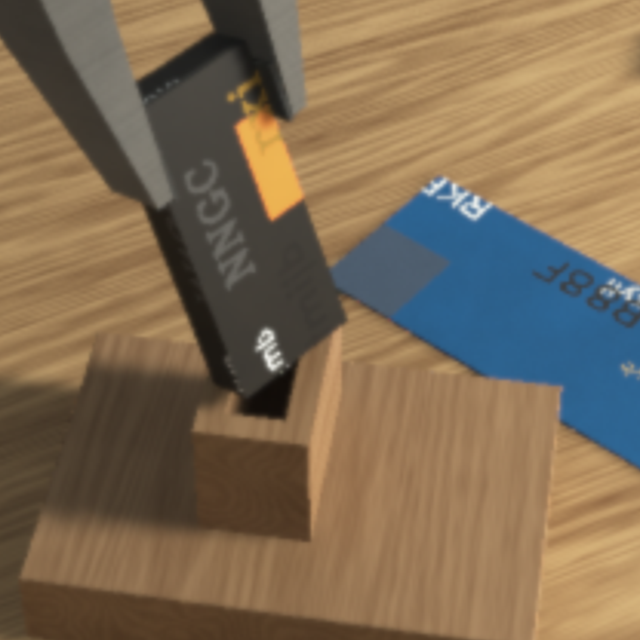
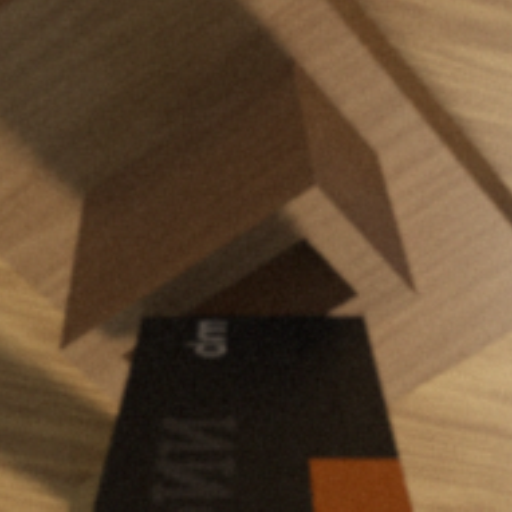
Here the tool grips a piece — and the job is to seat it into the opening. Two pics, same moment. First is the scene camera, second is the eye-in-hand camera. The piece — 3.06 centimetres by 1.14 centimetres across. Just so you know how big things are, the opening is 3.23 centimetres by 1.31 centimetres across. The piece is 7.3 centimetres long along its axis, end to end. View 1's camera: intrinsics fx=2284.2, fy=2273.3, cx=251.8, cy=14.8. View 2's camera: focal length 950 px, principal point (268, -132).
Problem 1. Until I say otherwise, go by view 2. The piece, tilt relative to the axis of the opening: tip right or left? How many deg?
right, 2.2°
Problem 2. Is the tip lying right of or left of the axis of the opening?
right
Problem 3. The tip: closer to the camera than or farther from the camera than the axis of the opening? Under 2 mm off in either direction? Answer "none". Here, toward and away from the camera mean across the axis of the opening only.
farther
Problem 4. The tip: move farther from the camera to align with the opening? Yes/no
no
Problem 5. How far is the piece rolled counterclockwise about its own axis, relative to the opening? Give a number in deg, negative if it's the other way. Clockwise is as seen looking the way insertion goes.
-37.6
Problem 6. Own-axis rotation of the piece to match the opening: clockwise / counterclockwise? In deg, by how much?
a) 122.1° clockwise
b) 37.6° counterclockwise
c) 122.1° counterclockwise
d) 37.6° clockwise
b
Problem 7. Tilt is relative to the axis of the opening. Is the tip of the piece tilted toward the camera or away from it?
away
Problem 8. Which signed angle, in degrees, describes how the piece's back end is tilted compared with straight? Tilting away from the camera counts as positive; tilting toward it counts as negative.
-21.4°
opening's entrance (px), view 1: (268, 361)
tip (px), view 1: (282, 354)
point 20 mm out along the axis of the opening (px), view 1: (266, 298)
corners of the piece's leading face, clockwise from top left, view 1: (219, 385), (316, 312), (344, 323), (247, 398)
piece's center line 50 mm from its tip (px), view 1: (209, 163)
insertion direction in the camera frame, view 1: [0.03, 0.78, 0.63]
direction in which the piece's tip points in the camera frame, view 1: [0.31, 0.86, 0.40]
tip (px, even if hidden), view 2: (253, 354)
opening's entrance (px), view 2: (239, 325)
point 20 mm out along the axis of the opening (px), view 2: (246, 457)
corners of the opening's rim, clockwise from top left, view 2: (119, 355), (305, 236), (359, 294), (177, 407)
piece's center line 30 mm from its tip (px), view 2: (252, 494)
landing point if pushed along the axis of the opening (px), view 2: (252, 337)
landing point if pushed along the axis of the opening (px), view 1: (282, 363)
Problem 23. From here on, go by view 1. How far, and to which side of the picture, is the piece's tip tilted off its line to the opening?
16.5° to the right
